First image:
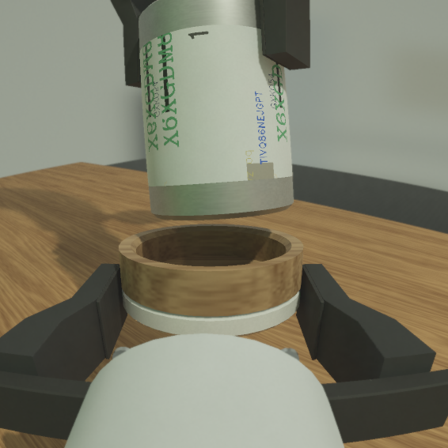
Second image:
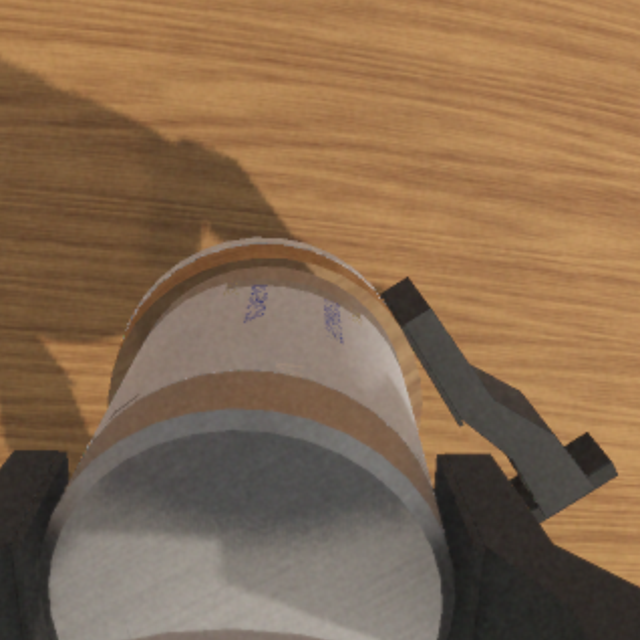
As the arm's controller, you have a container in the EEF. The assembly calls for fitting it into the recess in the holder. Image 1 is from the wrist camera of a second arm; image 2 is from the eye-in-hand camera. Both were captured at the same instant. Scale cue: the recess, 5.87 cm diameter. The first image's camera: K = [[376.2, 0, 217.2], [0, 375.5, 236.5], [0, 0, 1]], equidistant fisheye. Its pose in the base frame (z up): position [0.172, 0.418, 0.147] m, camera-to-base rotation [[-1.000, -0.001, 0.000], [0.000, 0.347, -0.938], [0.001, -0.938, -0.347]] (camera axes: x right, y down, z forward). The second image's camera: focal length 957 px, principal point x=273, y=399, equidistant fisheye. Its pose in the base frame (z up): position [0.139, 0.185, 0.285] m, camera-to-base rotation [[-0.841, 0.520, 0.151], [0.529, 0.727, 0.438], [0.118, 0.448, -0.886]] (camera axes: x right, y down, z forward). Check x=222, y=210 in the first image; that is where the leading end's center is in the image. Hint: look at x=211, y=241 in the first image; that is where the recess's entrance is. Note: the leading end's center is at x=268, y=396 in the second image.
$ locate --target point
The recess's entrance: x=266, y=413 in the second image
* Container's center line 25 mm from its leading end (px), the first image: x=218, y=148

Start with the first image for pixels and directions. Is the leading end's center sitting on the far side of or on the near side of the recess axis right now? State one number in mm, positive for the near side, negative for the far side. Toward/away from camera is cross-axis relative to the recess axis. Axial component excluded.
-7.0
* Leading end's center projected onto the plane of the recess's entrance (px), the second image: x=265, y=378
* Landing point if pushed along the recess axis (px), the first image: x=222, y=237

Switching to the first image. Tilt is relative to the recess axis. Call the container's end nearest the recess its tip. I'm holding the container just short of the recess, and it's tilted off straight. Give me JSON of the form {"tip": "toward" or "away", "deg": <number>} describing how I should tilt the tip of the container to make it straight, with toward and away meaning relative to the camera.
{"tip": "away", "deg": 3}

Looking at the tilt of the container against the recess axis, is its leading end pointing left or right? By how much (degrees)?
4 deg right

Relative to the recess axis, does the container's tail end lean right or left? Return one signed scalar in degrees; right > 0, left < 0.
-4
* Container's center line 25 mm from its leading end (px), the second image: x=262, y=443
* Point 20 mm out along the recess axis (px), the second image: x=270, y=449
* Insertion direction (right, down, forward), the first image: [0.00, 0.97, 0.23]
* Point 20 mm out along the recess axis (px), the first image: x=210, y=191
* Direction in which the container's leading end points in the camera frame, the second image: [0.04, -0.35, 0.93]

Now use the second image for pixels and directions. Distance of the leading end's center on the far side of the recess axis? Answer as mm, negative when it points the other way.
-8.3

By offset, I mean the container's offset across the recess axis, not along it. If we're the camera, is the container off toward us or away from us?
toward us
